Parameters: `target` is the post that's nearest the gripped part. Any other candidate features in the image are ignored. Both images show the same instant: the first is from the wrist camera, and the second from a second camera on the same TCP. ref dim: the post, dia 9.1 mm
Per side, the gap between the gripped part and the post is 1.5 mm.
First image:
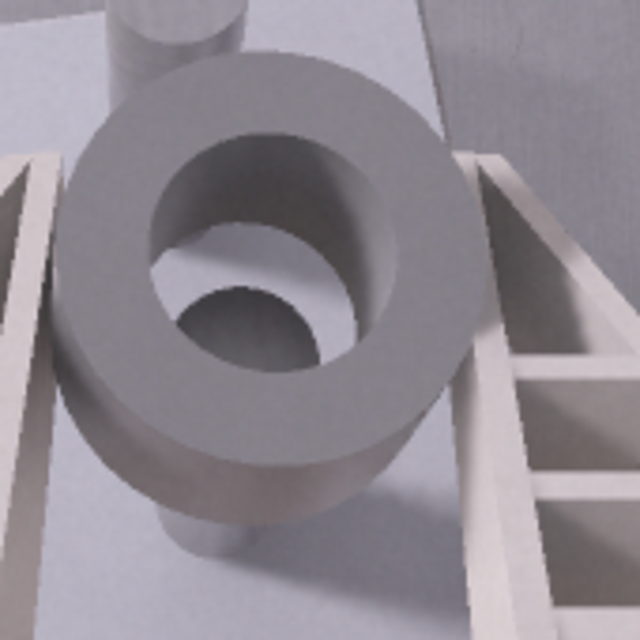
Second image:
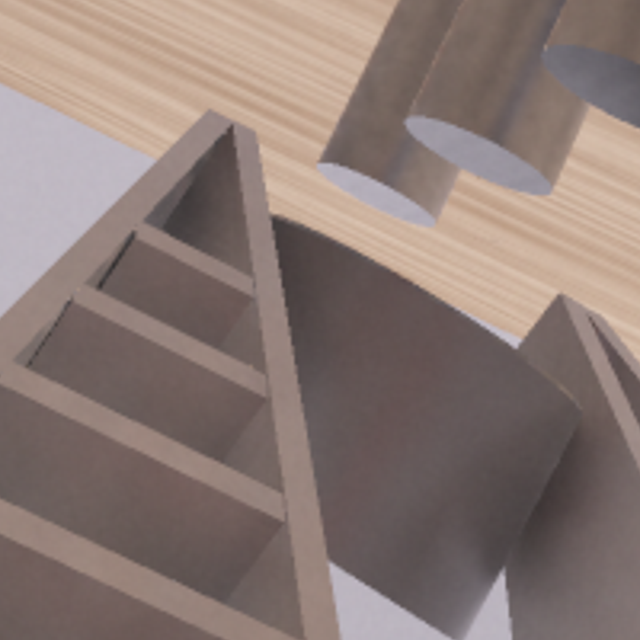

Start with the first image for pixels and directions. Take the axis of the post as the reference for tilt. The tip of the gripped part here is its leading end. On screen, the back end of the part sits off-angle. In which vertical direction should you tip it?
Down

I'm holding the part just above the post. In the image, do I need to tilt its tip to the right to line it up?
Yes
